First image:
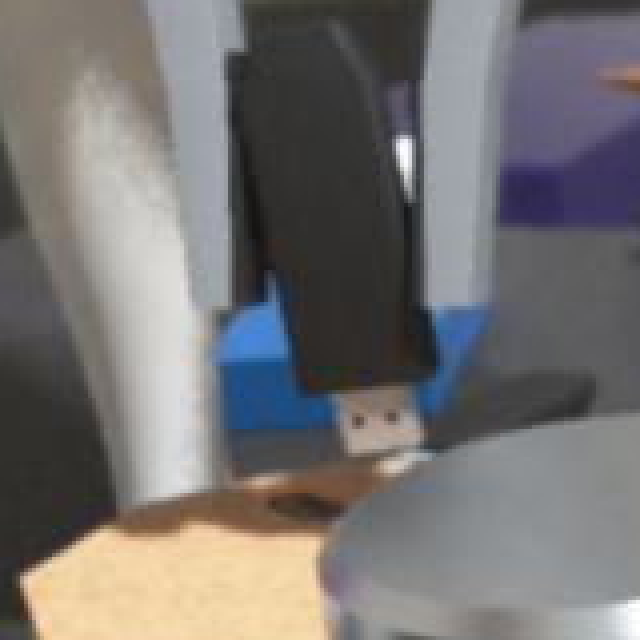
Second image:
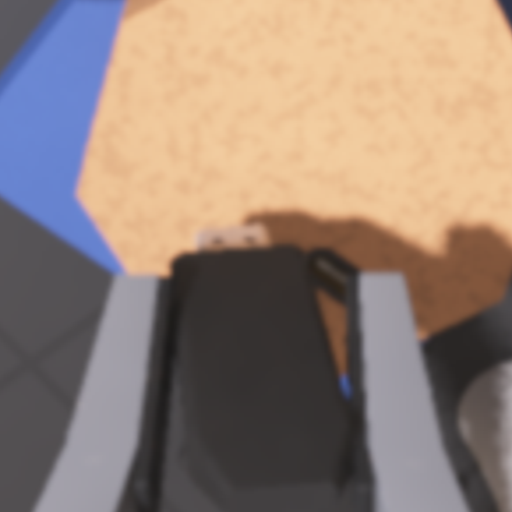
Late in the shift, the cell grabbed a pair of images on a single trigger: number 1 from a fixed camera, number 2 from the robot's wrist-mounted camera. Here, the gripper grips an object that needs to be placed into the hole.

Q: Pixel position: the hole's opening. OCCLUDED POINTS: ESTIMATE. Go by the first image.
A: [306, 506]

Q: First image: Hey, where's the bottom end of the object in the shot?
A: [384, 448]

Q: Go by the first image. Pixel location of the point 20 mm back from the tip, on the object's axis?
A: [345, 261]

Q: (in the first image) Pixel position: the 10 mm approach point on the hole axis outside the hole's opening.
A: [292, 420]

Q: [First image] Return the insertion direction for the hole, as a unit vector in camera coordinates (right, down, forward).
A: [0.16, 0.96, 0.25]

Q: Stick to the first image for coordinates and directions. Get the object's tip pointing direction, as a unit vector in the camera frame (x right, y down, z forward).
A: [0.21, 0.96, 0.16]

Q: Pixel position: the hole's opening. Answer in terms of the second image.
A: [339, 279]

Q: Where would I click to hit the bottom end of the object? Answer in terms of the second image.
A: [231, 235]

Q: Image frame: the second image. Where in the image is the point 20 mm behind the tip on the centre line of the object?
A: [250, 335]

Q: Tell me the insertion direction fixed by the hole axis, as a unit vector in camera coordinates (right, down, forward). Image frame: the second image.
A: [-0.01, -0.34, 0.94]

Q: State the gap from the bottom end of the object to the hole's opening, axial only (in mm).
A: 10.4

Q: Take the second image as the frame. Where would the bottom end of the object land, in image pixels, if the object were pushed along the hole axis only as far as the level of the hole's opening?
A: [229, 196]

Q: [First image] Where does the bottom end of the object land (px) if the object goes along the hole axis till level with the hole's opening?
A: [399, 542]

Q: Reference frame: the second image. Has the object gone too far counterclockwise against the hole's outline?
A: Yes

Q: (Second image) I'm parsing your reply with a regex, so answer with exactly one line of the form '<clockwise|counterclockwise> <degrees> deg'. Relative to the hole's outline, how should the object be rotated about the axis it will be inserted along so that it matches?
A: clockwise 40.0 deg

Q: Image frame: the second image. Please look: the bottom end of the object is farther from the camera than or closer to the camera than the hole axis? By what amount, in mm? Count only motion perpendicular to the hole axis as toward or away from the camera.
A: 12.9 mm closer

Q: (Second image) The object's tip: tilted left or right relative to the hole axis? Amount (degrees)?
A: 4.0 degrees left

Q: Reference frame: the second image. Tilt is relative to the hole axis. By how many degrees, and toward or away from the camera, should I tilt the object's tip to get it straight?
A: 3.9 degrees, away from the camera.

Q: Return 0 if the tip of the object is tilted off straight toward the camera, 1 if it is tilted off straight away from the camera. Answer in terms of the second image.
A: 0
